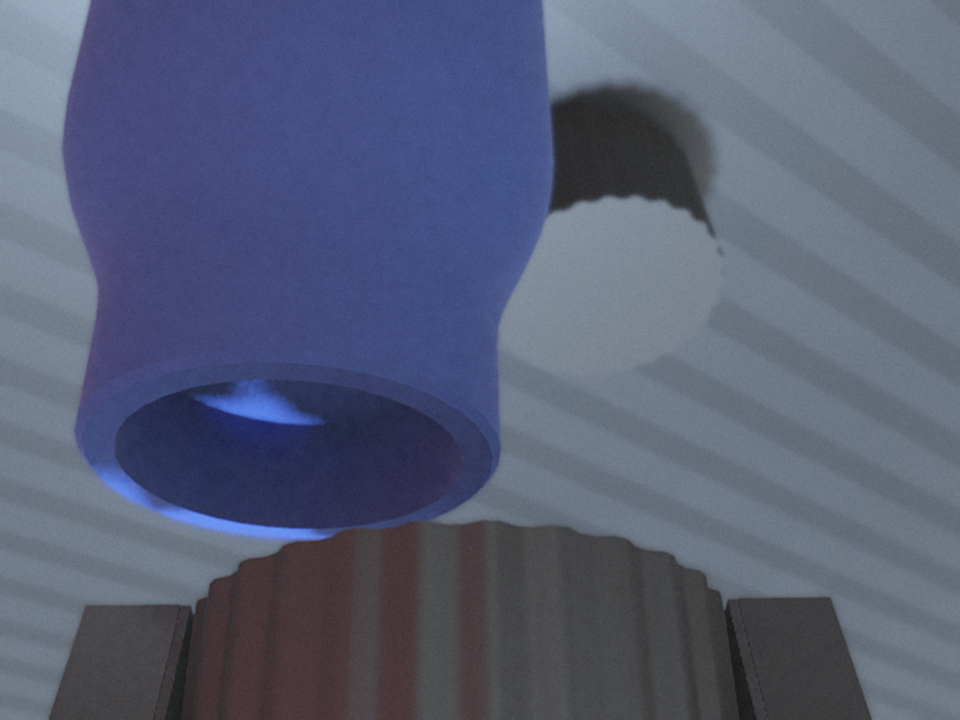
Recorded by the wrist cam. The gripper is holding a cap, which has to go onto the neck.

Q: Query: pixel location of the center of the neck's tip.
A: (292, 464)

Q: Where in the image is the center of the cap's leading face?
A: (460, 629)

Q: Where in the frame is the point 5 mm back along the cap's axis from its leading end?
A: (461, 683)

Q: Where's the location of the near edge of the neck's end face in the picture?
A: (280, 362)

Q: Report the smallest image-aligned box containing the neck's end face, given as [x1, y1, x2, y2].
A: [83, 363, 491, 538]

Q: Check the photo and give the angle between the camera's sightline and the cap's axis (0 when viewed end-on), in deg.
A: 71

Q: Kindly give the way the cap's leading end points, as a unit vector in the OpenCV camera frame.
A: [-0.02, -0.84, 0.54]

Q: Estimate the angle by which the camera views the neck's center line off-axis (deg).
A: 65

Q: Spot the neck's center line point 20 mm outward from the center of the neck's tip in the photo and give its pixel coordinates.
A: (276, 669)

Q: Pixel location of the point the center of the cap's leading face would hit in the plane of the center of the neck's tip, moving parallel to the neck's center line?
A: (459, 468)

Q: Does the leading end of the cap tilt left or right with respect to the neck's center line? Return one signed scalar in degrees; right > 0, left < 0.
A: 0

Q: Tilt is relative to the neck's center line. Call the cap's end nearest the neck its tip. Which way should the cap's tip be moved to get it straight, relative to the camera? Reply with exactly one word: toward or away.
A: toward

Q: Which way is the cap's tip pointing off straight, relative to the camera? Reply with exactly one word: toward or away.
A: away

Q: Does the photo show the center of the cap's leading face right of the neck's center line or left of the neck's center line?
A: right

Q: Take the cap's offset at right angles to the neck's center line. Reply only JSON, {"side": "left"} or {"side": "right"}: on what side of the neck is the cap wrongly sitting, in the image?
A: {"side": "right"}
